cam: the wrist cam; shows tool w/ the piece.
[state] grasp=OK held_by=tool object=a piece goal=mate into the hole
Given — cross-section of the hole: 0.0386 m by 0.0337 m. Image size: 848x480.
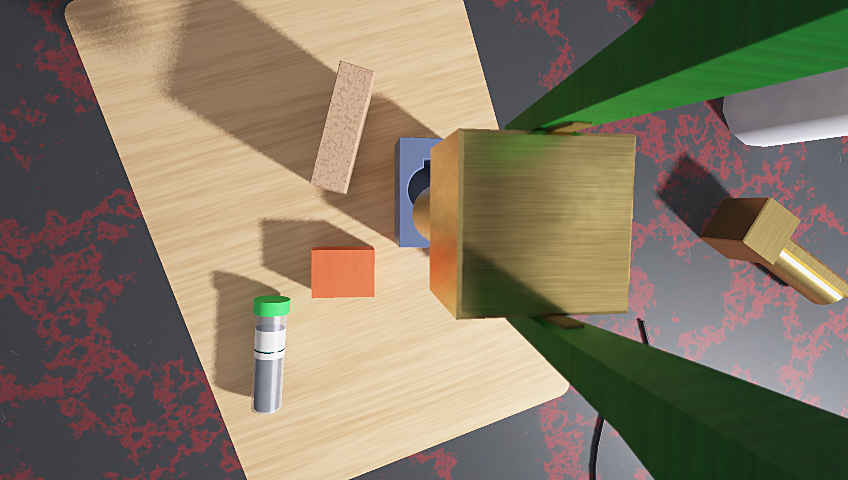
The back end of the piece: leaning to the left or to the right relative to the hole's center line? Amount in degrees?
0.0 deg

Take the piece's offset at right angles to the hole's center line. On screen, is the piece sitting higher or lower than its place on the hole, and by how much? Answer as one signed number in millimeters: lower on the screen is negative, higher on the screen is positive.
-14.9 mm

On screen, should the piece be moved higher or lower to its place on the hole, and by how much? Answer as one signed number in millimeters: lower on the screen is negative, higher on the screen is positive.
+14.9 mm
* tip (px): (442, 213)
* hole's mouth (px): (431, 190)
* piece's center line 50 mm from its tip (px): (468, 216)
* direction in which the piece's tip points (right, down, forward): [-0.15, -0.08, 0.98]

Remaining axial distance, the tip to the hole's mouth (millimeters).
Unclear when looking along the axis: about 61 to 93 mm. A look from the side would settle it.
